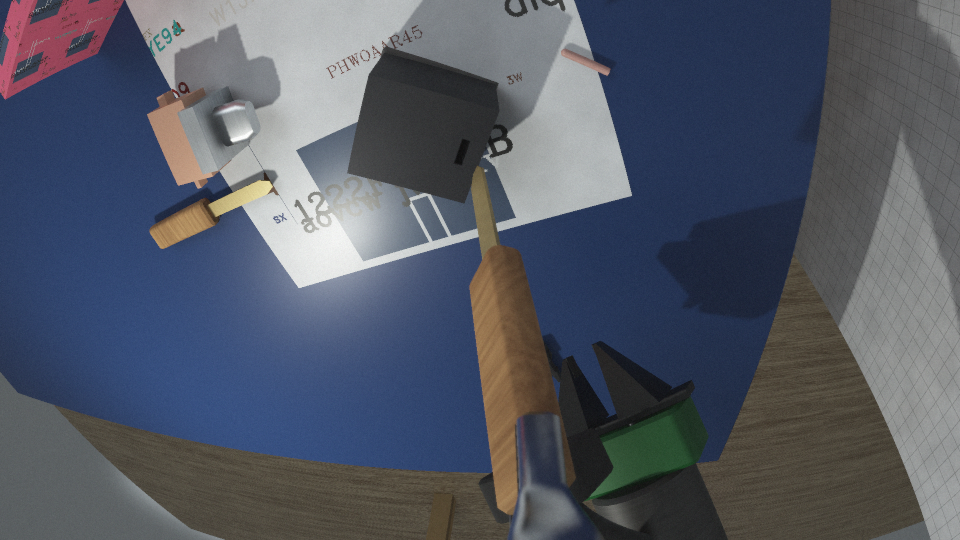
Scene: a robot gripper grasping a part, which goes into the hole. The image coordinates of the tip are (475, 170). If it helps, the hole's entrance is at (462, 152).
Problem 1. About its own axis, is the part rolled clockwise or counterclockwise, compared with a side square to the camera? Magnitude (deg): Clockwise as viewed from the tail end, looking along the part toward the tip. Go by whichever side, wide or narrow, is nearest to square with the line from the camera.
clockwise, 31°
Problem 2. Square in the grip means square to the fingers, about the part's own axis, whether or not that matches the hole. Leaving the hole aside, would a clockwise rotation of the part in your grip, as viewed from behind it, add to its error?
Yes
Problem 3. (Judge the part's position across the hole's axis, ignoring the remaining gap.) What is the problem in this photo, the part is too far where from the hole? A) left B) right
B
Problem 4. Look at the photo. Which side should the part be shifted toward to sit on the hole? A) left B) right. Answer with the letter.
A
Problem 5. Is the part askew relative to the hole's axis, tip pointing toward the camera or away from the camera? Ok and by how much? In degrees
toward, 1°
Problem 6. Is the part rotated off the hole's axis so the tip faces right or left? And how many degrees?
left, 5°
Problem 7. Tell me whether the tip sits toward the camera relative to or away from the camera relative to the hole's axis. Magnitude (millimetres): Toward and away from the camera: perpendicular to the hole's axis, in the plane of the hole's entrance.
toward, 5 mm
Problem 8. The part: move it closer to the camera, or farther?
Farther
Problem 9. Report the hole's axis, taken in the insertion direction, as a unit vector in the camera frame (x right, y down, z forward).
[-0.02, -0.64, 0.77]
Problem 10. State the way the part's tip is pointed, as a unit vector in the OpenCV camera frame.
[-0.11, -0.65, 0.75]
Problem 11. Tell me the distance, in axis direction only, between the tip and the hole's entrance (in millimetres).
29 mm
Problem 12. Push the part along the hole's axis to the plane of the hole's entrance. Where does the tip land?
(475, 144)
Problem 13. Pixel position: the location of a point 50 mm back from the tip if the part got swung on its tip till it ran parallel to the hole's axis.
(476, 232)
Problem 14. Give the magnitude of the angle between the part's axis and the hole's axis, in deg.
5°
